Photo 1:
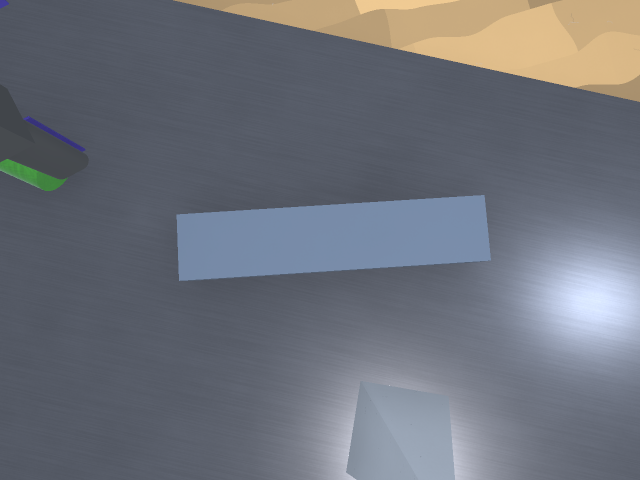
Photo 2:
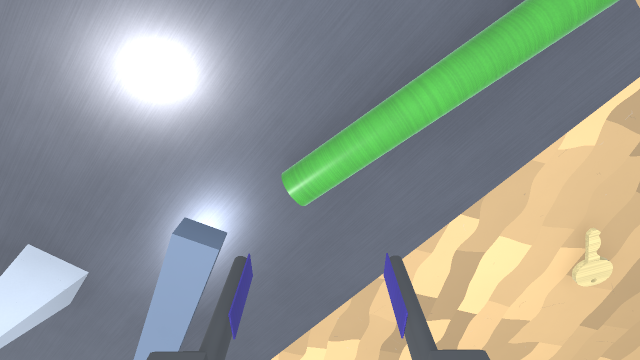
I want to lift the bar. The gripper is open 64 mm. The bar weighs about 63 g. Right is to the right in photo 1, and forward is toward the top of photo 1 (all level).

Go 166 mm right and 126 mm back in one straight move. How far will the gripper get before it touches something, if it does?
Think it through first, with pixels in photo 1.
Path of the gripper's tip: [29, 83] to [485, 433]
Height above the table: 51 mm to 51 mm
After 161 mm, a finger hits the solid steel pyramid at [419, 457].
Answer: About 161 mm
